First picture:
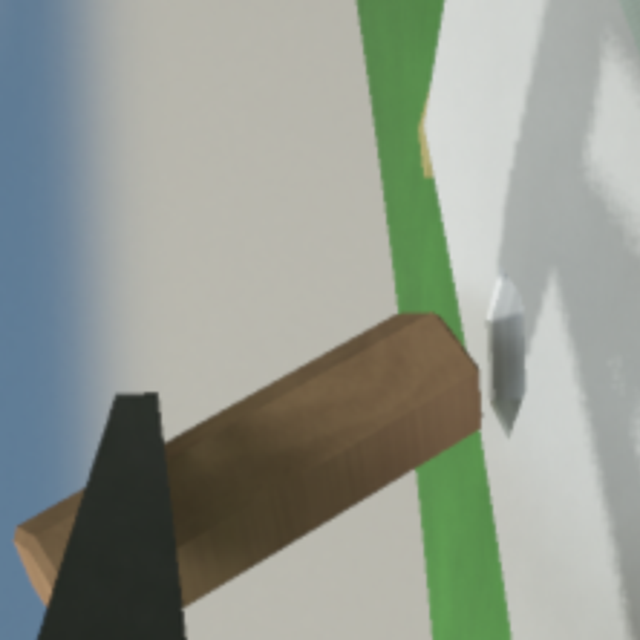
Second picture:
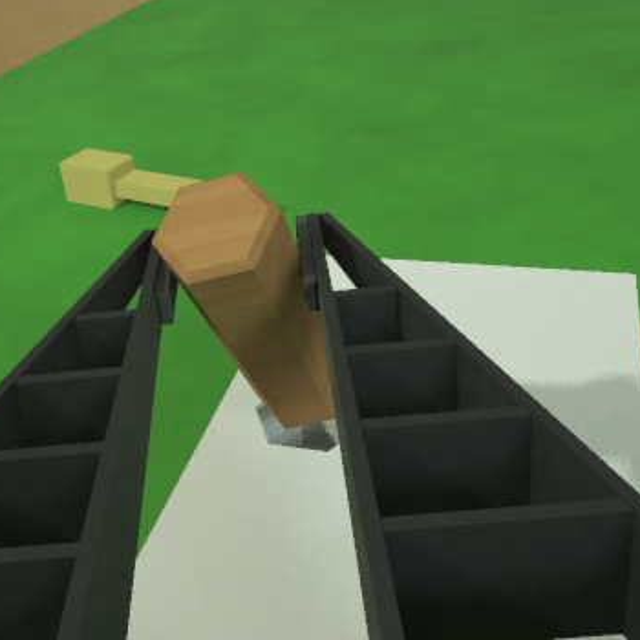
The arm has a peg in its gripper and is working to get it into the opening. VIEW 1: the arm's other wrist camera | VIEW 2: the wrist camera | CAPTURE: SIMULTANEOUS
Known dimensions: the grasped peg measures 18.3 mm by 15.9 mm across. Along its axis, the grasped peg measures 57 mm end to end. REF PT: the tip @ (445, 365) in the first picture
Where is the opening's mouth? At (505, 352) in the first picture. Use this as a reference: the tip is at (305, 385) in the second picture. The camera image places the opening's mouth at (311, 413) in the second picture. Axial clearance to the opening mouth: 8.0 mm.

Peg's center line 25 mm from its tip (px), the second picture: (271, 326)
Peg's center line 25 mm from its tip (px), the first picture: (283, 460)
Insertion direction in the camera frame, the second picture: [0.11, 0.90, 0.42]
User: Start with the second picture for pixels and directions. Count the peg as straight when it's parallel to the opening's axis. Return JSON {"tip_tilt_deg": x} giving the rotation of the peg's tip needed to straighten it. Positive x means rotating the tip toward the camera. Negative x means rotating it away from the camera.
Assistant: {"tip_tilt_deg": 30}
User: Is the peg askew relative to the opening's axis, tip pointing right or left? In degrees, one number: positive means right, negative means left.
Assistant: 10
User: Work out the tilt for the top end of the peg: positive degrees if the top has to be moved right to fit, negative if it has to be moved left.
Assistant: +10°
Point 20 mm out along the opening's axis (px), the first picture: (349, 354)
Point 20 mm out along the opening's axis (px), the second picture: (302, 324)
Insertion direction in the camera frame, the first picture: [1.00, -0.03, -0.01]
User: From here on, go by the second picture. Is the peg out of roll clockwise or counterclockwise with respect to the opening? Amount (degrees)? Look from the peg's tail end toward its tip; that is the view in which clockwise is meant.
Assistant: 19 degrees counterclockwise
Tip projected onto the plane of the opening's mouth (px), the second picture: (308, 420)
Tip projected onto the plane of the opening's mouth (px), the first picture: (507, 365)
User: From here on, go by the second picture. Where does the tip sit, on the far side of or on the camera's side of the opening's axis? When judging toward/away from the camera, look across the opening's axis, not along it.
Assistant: Camera's side
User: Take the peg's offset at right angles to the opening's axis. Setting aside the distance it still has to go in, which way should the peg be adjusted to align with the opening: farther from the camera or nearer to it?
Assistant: Farther
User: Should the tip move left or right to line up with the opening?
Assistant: Right
